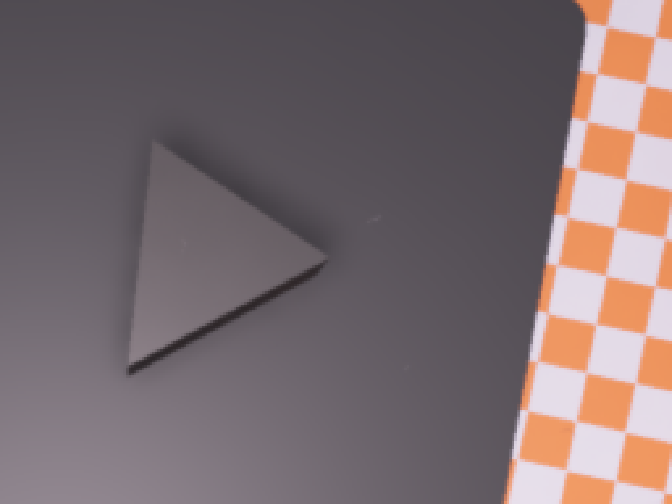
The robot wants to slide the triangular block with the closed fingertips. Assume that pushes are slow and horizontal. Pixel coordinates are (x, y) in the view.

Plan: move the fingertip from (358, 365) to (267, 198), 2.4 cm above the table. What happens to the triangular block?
It slides, and turns counterclockwise by about 60° (seen from above).
